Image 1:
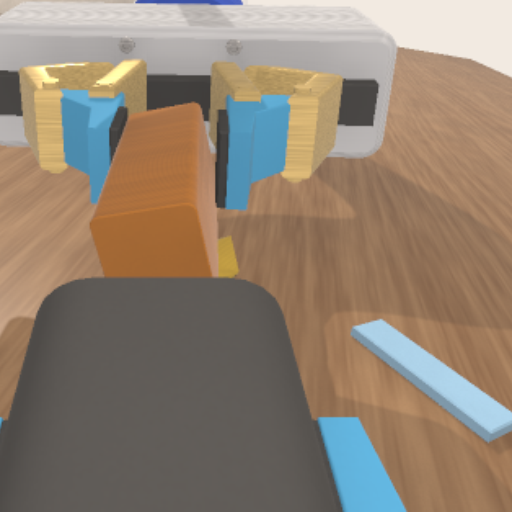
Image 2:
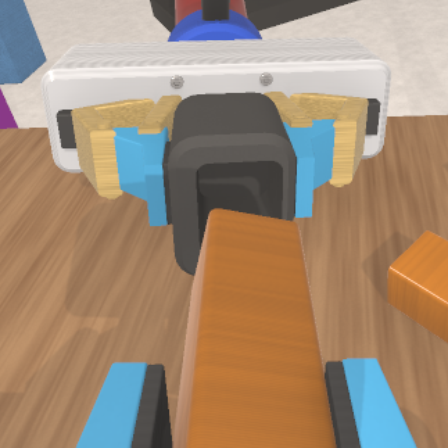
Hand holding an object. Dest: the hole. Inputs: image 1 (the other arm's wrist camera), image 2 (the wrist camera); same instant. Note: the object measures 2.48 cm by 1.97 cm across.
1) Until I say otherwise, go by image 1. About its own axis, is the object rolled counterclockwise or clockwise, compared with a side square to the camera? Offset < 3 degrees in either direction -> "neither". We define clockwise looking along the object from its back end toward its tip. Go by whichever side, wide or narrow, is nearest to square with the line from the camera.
Clockwise

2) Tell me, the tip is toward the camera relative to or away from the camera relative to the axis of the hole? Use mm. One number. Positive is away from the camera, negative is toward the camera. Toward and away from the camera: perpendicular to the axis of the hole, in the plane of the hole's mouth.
-1.9

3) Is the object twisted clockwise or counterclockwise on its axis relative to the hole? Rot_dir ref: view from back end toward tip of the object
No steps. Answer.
Clockwise

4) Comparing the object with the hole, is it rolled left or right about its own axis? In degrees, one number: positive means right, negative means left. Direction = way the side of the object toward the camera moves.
-13

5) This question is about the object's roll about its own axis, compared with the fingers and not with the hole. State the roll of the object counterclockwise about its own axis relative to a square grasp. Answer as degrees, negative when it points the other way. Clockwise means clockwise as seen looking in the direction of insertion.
-13

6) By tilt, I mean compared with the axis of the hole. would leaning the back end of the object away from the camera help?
no

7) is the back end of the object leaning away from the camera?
yes

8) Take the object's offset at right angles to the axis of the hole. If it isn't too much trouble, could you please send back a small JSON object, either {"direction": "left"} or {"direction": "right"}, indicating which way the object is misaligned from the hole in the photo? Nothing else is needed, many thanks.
{"direction": "right"}

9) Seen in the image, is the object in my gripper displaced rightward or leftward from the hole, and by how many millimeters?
Rightward, 0.9 mm
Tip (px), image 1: [155, 269]
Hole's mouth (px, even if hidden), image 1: [148, 381]
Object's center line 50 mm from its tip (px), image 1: [171, 155]
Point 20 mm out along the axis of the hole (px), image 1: [150, 290]
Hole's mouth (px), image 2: [240, 208]
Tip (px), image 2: [244, 259]
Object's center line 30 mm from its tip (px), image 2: [245, 380]
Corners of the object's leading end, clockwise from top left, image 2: [210, 206], [301, 222], [273, 307], [190, 294]
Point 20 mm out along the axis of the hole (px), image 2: [247, 255]
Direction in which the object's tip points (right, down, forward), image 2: [-0.02, -0.42, 0.91]
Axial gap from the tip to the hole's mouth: 23.7 mm
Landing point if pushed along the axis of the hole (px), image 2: [236, 202]
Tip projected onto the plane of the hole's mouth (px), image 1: [154, 372]

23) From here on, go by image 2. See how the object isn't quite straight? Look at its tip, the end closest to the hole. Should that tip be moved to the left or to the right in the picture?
Left
